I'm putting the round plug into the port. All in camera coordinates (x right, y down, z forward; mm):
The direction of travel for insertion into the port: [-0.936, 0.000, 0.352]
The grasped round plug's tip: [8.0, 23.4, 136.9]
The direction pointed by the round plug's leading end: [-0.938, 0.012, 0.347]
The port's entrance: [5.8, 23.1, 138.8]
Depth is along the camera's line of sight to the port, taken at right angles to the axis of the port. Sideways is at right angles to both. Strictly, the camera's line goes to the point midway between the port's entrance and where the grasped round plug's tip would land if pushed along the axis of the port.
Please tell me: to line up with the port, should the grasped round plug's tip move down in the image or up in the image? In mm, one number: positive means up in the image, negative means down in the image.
0.6
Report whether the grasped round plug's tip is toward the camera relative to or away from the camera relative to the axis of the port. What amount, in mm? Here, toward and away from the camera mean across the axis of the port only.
0.9 mm toward
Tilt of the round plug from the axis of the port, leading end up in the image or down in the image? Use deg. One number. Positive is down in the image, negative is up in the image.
1
